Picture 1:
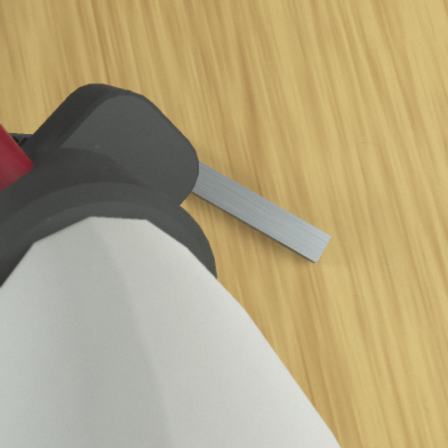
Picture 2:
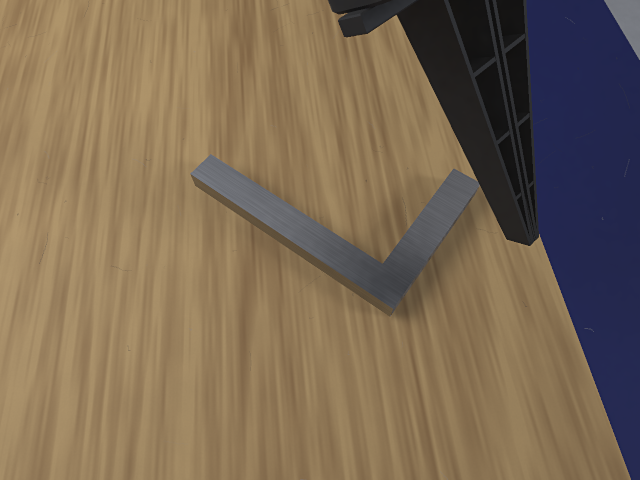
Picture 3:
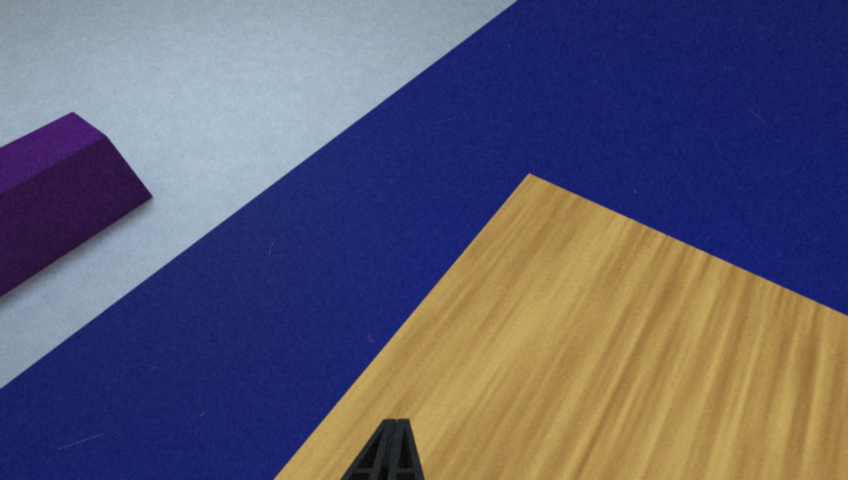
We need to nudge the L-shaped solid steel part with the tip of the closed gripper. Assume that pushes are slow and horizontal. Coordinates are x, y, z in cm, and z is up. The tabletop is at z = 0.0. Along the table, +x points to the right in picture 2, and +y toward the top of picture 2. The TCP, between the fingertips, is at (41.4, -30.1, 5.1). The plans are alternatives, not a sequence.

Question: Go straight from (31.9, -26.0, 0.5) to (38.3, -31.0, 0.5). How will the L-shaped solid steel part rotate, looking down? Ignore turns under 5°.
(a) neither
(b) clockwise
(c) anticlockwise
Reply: a

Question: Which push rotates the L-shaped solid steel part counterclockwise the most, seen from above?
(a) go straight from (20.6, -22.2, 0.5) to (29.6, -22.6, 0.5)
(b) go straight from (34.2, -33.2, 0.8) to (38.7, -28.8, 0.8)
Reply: (b)

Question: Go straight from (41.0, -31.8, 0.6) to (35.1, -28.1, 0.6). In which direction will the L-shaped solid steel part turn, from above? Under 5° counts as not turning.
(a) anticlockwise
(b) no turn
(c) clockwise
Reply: b

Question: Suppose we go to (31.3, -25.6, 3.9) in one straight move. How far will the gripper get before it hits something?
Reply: All the way

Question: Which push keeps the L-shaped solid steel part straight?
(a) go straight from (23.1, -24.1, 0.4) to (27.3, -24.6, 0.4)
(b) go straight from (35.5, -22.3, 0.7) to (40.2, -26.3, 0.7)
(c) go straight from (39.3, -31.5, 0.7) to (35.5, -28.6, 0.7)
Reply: (c)

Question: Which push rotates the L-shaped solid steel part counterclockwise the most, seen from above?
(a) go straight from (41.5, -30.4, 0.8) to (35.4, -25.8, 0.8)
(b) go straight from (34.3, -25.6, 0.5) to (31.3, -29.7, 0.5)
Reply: (a)

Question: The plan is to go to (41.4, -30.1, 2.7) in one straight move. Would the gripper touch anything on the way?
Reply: No.

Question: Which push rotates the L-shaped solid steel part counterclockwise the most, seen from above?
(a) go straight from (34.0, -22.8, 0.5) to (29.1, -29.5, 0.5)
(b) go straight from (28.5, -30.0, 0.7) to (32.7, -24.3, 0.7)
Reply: (a)
